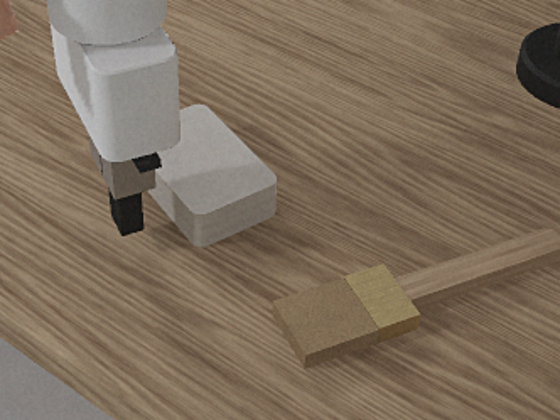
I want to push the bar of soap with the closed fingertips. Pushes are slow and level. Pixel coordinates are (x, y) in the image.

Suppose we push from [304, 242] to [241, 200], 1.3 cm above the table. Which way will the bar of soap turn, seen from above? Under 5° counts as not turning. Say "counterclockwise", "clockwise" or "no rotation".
no rotation

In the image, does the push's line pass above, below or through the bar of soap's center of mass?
Through it

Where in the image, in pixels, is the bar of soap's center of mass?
[200, 172]
